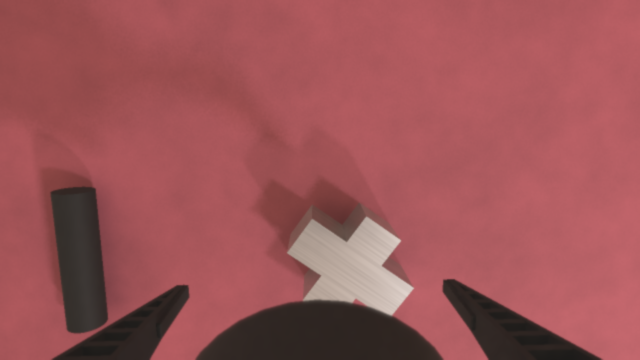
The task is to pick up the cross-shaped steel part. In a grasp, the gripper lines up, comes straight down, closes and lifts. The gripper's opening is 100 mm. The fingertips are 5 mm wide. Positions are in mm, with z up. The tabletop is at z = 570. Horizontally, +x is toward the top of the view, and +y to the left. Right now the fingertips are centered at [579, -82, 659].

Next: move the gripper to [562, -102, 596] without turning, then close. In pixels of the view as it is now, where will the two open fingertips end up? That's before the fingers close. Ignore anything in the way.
[262, 263] and [434, 260]

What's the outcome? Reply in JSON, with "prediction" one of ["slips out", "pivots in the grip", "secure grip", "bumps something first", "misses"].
{"prediction": "secure grip"}
